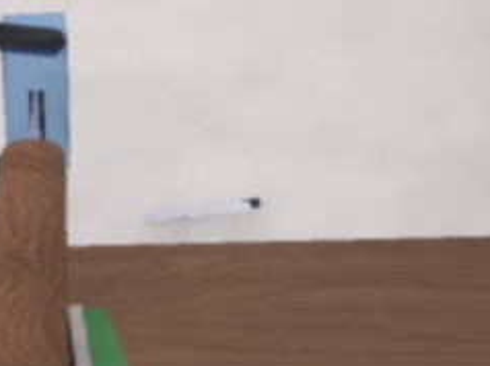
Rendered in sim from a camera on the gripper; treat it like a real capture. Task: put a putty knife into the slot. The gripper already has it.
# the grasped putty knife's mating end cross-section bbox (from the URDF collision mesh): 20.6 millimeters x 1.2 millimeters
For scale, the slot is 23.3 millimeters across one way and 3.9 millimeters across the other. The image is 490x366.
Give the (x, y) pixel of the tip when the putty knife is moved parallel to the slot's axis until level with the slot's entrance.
(37, 112)

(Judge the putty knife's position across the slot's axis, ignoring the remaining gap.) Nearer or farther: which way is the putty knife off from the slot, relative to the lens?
Nearer

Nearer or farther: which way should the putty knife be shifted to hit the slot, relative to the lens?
Farther

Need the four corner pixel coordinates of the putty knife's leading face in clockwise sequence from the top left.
(35, 89), (38, 89), (40, 145), (37, 145)

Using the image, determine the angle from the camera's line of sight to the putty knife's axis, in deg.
25°

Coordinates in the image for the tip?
(37, 117)

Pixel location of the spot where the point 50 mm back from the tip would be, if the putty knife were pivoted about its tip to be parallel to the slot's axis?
(42, 225)

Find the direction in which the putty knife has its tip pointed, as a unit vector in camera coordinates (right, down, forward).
[0.03, -0.47, 0.88]

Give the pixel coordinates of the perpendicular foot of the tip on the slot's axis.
(37, 137)

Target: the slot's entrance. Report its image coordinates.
(37, 132)

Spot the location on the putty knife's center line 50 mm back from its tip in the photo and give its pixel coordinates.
(31, 224)

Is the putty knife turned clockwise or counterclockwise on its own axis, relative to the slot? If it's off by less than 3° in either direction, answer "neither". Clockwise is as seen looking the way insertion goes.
neither

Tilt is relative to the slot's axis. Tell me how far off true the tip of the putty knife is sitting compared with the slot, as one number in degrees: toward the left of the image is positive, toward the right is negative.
-3°

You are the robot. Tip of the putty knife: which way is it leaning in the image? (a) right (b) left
a

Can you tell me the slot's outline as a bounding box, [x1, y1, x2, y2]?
[28, 90, 46, 173]
